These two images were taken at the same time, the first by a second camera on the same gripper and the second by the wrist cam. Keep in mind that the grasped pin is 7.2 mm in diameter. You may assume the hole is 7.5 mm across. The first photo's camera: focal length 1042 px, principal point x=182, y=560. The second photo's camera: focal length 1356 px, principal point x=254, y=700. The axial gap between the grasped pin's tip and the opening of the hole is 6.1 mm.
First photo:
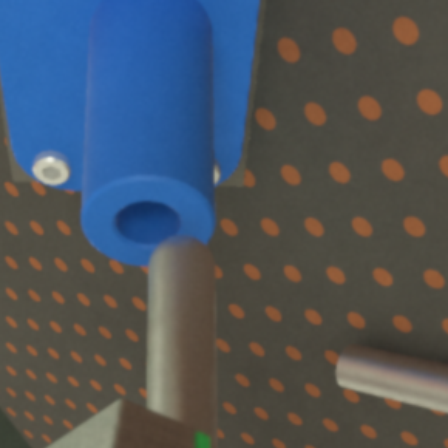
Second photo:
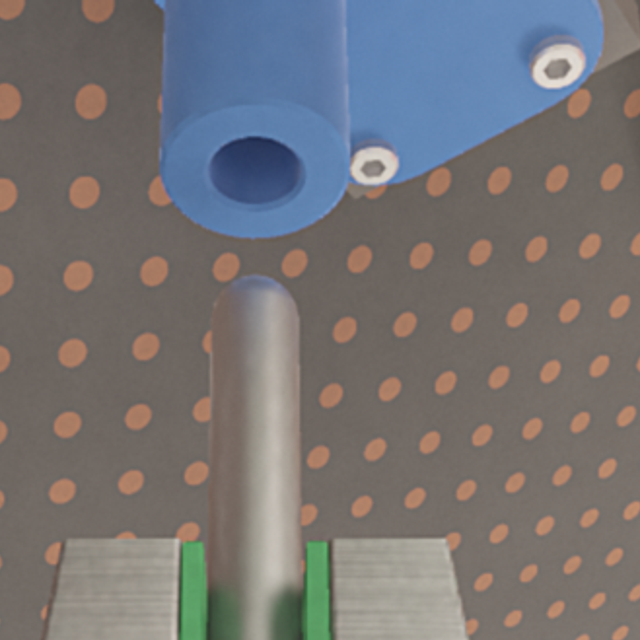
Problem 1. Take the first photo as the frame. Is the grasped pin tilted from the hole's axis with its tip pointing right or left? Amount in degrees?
0°
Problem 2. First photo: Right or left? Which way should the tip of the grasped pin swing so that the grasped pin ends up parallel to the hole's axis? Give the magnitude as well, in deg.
0°
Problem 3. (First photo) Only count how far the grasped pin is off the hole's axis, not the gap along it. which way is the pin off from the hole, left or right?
right
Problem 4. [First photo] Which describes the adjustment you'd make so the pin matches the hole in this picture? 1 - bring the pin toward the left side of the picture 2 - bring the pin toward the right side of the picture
1
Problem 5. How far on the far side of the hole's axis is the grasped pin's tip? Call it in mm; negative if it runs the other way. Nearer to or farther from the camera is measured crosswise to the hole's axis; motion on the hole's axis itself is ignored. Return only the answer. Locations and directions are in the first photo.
-4.7
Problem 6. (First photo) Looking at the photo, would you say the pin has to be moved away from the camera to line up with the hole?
Yes
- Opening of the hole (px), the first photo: x=148, y=226
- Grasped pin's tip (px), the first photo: x=182, y=243
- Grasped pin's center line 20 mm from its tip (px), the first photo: x=182, y=404
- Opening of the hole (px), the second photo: x=254, y=175
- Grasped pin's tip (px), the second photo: x=254, y=286
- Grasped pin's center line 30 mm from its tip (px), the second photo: x=254, y=612
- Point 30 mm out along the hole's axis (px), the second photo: x=254, y=500
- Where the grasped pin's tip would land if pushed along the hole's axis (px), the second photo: x=254, y=227
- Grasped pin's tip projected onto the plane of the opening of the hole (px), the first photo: x=182, y=197
